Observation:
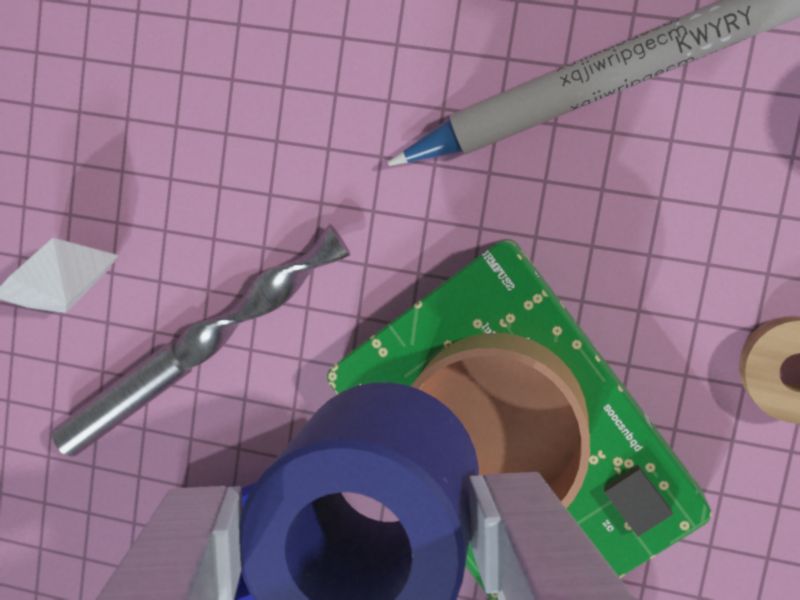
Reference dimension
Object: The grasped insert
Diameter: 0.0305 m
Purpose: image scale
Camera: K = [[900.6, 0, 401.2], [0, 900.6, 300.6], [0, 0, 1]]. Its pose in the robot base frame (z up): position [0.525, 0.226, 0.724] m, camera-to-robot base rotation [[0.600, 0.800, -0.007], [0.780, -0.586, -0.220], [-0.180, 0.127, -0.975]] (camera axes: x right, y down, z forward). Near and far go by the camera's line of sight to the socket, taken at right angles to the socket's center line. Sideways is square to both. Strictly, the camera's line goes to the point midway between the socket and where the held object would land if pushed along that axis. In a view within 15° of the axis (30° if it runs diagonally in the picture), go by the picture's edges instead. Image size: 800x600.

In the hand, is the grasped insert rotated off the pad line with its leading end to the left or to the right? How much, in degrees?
Right, 12°
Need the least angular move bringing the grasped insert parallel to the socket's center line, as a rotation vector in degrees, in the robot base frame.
[1, -3, 0]
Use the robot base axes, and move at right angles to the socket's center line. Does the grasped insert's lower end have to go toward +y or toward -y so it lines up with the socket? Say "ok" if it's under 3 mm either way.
+y
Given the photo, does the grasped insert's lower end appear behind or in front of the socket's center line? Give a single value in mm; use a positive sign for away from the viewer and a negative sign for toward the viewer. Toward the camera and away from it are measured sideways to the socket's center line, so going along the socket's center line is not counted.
8
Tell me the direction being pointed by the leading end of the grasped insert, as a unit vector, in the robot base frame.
[-0.04, -0.02, -1.00]
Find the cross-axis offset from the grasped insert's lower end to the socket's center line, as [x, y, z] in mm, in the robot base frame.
[8.0, 14.0, 0.0]
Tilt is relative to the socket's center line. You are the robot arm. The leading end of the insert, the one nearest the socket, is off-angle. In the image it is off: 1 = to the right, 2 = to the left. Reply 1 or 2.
2
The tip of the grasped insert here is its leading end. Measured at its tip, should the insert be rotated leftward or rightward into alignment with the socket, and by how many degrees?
Rightward, 3°
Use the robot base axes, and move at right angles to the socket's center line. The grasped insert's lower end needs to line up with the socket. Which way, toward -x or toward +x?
+x
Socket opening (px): (489, 444)
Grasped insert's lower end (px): (386, 472)
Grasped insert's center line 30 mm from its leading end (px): (349, 550)
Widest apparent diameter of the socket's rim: 182 px
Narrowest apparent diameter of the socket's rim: 172 px
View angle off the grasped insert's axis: 22°
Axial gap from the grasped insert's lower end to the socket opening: 12 mm
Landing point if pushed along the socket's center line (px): (399, 451)
